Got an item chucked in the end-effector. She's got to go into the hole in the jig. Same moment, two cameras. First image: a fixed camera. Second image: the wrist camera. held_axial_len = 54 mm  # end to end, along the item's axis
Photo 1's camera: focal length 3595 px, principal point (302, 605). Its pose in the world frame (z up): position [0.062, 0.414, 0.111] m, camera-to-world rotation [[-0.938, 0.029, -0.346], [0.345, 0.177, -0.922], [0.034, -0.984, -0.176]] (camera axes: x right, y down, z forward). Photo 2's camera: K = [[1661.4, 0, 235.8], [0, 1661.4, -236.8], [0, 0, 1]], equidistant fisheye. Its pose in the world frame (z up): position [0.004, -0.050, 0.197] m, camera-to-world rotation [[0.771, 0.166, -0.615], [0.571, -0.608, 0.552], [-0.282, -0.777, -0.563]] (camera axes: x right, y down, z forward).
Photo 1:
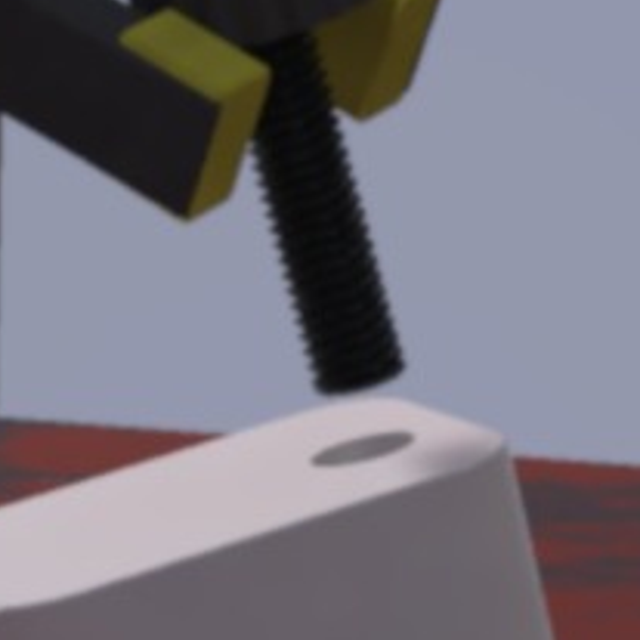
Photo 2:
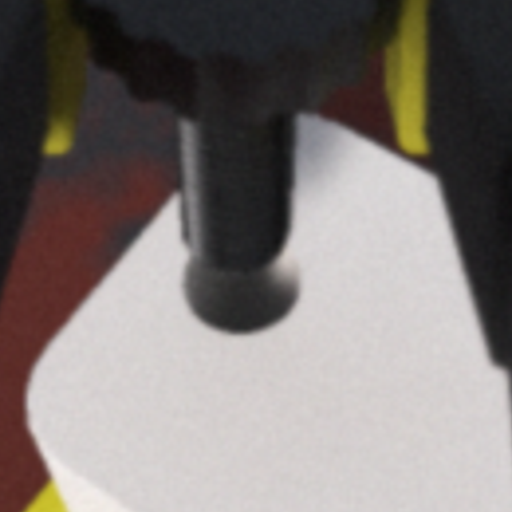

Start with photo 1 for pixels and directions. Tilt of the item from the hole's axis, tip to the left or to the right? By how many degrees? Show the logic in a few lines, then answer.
Tip at (360, 380)
30 mm back along its center line: (295, 140)
If it were straight, that would be at (302, 137)
The difference has a component of 8.2 px to the left
At about 8.52 px/mm, that's 8.2 / 8.52 = 1.0 mm
Its back end leans asin(1.0 / 30) = 2° that way, so its tip points to the right
Answer: 2° right
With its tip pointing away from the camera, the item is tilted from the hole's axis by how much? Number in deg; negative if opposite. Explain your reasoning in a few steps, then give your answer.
If it were straight, the item would be seen about 78° from end-on
It's seen about 75° from end-on
Its back end leans 78 - 75 = 3° nearer to the camera, so its tip points further from the camera
Answer: 3
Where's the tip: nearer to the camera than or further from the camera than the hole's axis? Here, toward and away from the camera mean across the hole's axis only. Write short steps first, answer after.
Photo 1: tip at (360, 380), hole at (363, 449)
Photo 2: tip at (236, 229), hole at (242, 281)
Let g be the gap along the axis, d the offset away from photo 1's camera, and s the offset to the right in photo 1
s ≈ 1.7 mm
In photo 1 it looks 8.1 mm out along the axis: 0.97 g + 0.23 d = 8.1
In photo 2 it looks 0.0 mm across the axis (right is positive): -0.86 d - 0.51 s = 0.0
Solving: g = 8.6 mm, d = -1.0 mm
Answer: Nearer
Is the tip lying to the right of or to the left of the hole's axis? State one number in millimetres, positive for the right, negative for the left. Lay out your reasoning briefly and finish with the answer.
Tip at (360, 380), hole at (363, 449)
Gap along the axis ≈ 8.5 mm
Pushed straight in, it lands at (377, 447)
Its miss has a component of 13.7 px to the right
Scale that way ≈ 8.3 px/mm
Offset = 13.7 / 8.3 = 1.7 mm
Answer: 1.7
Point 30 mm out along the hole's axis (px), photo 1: (305, 209)
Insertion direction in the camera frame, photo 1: [0.23, 0.94, 0.26]
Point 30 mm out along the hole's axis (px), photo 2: (225, 142)
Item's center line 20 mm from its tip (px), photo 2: (236, 132)
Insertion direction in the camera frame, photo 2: [0.05, 0.70, 0.71]
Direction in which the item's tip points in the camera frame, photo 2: [0.00, 0.70, 0.72]
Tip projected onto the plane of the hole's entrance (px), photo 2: (240, 265)
